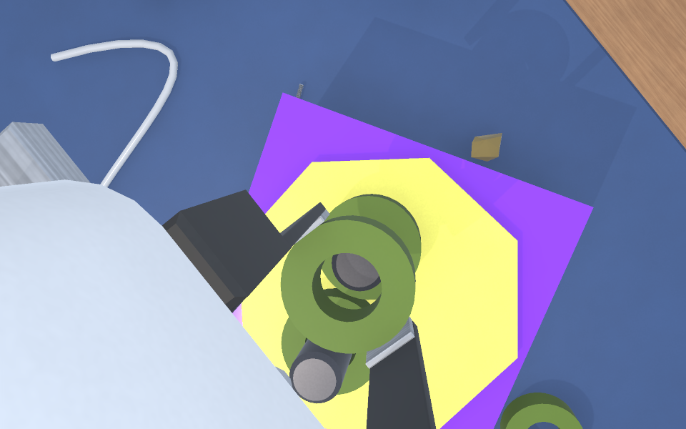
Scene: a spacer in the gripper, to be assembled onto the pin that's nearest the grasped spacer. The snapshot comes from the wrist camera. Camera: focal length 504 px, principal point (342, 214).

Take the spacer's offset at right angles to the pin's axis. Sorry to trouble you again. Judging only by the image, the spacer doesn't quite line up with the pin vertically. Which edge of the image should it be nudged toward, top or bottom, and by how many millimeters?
Top, 5 mm
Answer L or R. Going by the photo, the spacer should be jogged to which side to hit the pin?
R
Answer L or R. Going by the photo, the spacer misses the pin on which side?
L
